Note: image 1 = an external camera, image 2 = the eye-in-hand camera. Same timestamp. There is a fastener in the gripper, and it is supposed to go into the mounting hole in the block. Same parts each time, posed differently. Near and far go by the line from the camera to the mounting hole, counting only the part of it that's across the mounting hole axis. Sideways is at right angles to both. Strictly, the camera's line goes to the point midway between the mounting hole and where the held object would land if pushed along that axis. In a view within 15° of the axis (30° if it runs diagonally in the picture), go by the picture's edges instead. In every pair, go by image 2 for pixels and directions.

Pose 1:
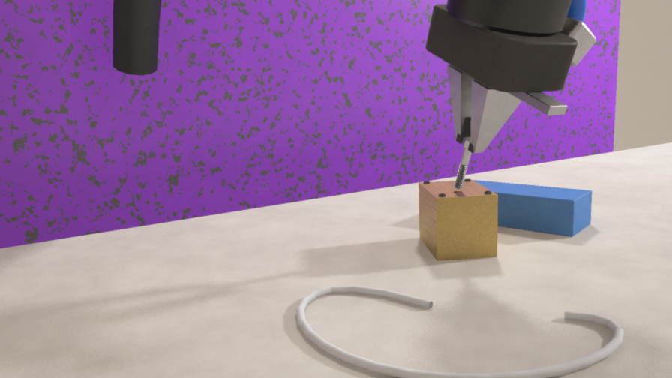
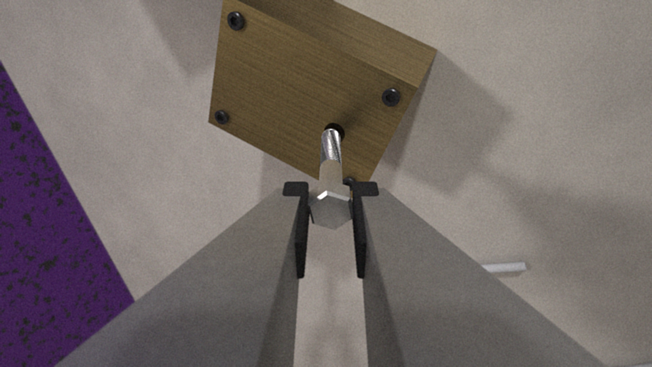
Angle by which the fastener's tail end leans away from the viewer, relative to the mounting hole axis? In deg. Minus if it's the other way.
-14
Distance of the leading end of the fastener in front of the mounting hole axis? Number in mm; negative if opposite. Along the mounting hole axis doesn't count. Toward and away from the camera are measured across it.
0.1
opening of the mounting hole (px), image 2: (334, 133)

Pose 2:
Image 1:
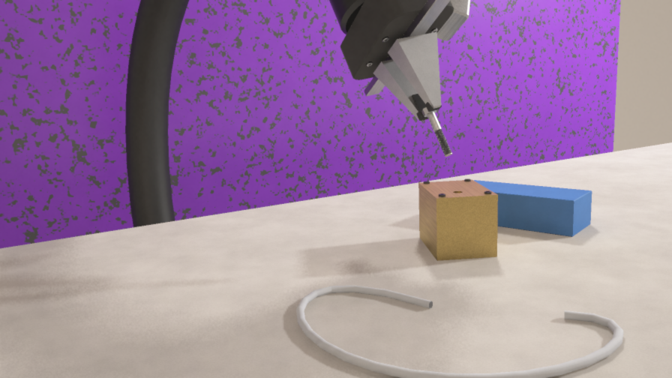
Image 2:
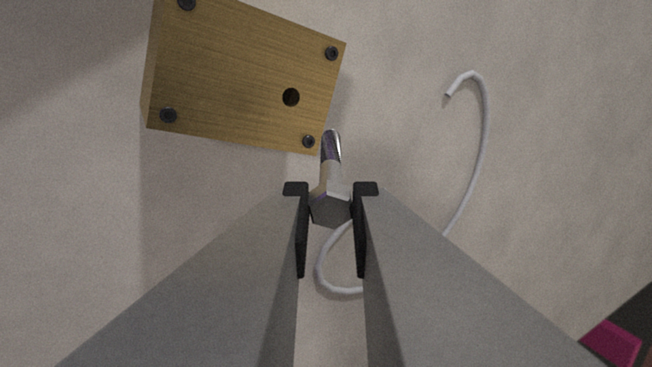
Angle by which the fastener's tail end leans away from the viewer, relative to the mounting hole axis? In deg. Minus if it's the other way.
-23
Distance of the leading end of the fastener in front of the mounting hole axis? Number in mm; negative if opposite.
-4.4
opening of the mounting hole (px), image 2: (291, 97)

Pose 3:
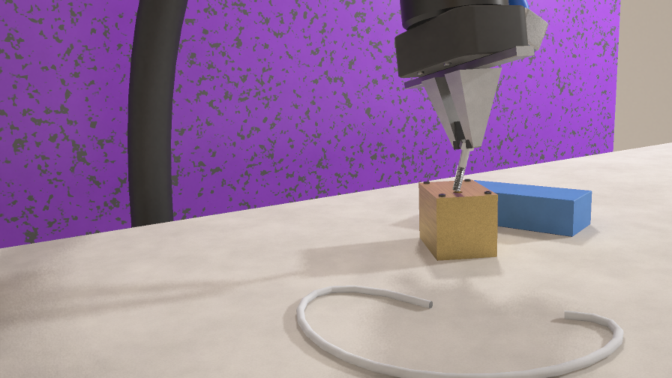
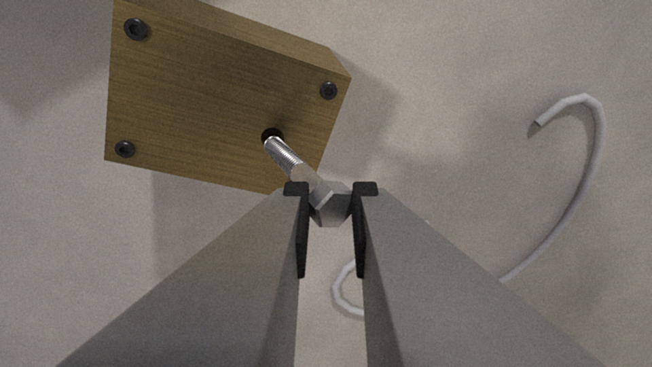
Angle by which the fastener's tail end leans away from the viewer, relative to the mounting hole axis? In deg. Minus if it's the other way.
-2
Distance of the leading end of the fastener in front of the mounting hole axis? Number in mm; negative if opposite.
-1.3
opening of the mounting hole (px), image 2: (272, 138)
